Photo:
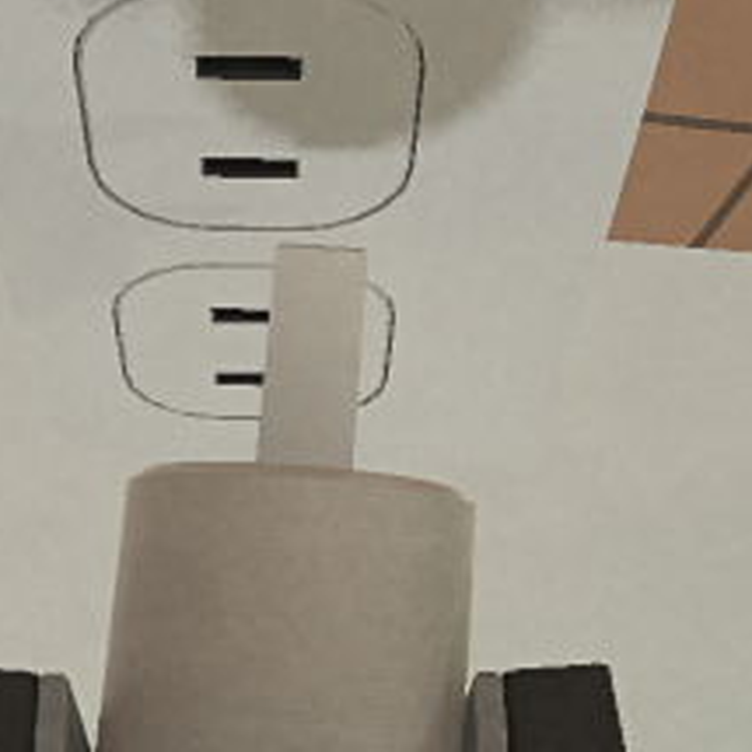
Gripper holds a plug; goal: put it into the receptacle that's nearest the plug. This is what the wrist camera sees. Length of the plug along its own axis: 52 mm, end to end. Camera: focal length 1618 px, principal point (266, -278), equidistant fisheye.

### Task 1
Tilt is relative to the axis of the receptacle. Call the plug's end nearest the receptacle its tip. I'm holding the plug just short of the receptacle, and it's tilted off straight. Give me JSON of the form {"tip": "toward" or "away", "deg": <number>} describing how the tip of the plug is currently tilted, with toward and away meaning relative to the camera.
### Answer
{"tip": "toward", "deg": 15}
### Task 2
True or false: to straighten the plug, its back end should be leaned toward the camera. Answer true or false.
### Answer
true
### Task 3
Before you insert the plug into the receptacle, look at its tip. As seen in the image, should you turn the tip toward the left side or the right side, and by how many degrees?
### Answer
The left side, 4 degrees
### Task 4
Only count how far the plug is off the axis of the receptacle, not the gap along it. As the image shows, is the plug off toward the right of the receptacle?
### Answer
Yes
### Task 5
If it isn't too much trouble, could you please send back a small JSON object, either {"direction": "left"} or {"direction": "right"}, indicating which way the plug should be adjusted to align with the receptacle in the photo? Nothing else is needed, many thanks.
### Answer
{"direction": "left"}
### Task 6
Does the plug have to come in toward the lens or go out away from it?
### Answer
in
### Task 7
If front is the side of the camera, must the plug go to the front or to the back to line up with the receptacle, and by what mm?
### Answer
To the front, 4.7 mm.
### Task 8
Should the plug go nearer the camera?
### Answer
Yes
